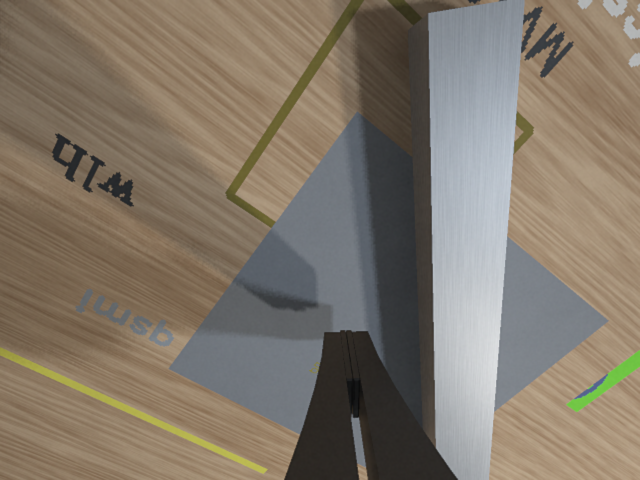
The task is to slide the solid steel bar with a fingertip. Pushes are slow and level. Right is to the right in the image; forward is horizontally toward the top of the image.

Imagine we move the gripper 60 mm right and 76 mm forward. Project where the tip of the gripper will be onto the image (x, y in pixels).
(550, 143)

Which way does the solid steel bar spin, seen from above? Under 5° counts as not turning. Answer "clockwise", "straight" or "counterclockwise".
clockwise
